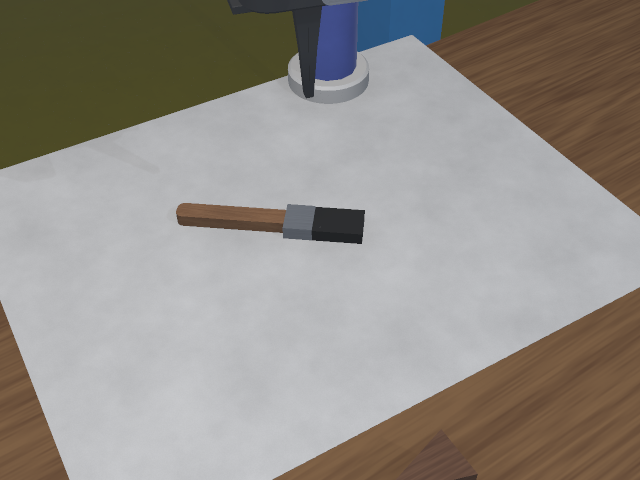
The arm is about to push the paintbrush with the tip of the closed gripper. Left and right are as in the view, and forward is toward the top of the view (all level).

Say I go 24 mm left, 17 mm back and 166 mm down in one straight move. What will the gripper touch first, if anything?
The table
